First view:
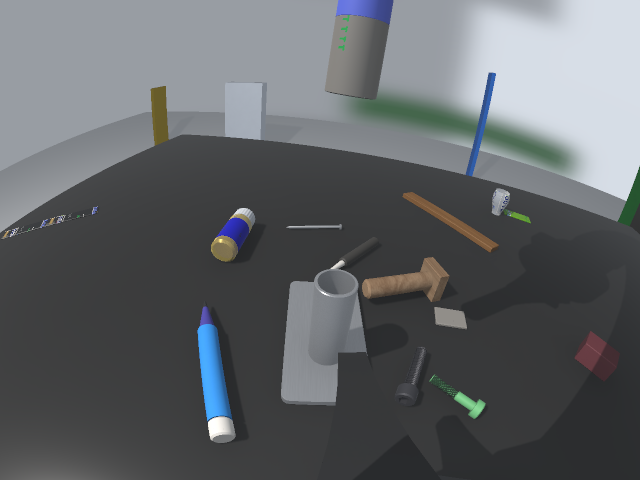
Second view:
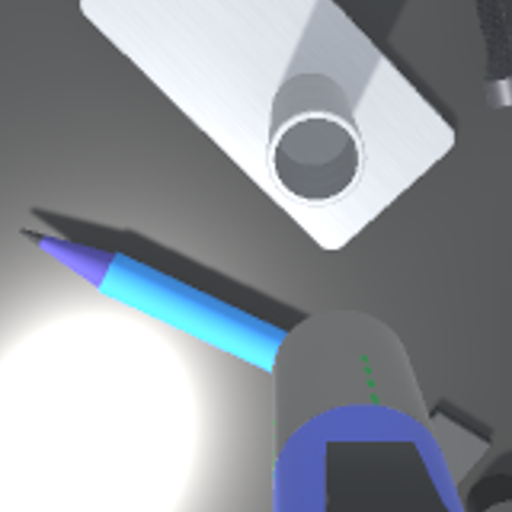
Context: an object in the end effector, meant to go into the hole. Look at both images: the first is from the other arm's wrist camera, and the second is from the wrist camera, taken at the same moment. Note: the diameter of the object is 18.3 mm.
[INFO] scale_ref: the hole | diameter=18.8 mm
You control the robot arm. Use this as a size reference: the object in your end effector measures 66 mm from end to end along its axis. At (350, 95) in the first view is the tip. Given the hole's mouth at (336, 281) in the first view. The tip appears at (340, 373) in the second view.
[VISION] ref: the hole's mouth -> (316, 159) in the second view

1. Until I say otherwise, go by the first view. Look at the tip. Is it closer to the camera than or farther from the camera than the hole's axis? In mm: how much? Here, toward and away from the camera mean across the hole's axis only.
closer, 6.5 mm
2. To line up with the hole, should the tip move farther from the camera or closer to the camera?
farther
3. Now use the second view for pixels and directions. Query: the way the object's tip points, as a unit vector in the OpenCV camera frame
[-0.02, -0.26, 0.96]
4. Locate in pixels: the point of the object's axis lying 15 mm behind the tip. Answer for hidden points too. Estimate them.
(350, 427)
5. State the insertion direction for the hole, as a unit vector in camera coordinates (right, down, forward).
[0.00, -0.31, 0.95]
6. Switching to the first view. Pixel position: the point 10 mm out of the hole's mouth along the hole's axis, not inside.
(338, 265)
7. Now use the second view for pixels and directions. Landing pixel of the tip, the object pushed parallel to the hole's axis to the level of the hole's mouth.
(319, 192)
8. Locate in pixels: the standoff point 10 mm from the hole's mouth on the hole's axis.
(317, 170)
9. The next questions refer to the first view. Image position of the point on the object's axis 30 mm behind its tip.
(363, 14)
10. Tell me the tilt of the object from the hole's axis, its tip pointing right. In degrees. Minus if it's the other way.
-3
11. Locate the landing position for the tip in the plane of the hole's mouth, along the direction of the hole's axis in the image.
(327, 289)
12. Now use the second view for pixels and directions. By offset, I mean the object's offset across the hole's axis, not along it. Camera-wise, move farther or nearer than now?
Nearer
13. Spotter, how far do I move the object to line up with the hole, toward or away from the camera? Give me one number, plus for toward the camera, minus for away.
+7.6 mm
